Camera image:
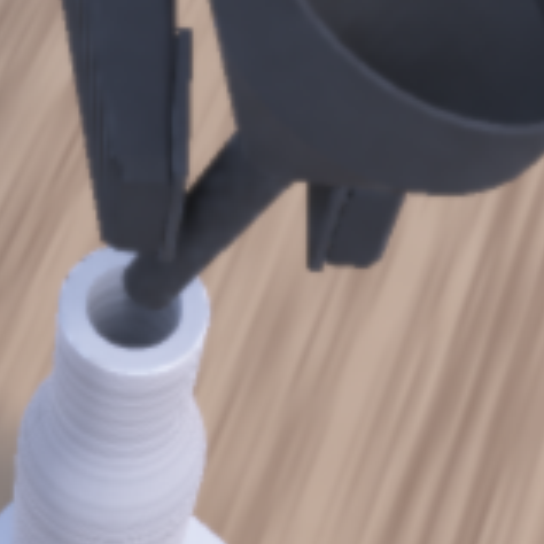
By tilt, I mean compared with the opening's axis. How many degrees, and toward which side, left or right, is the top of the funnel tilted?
19.3 degrees, right

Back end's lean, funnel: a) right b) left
a

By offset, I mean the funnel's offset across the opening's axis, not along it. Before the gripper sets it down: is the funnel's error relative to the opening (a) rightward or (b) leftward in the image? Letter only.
a

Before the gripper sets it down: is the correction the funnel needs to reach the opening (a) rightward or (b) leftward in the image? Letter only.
b

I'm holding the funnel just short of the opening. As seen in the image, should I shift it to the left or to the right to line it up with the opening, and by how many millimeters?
To the left, 1.2 mm

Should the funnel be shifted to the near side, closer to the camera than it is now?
No

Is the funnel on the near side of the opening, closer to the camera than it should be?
Yes

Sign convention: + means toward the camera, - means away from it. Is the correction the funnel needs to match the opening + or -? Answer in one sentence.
The correction is -.
